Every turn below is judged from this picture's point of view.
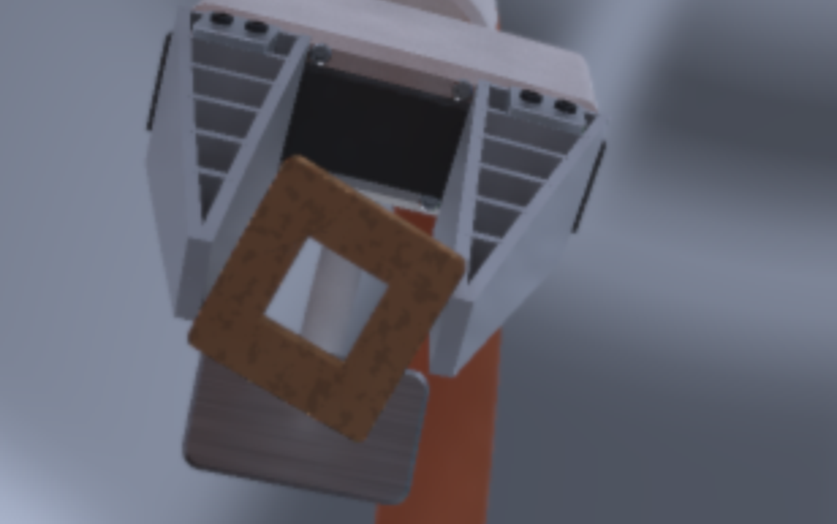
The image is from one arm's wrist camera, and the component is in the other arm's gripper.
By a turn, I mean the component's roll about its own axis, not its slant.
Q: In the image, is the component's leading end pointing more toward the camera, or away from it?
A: toward

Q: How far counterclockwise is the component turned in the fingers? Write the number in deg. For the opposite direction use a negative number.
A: -17
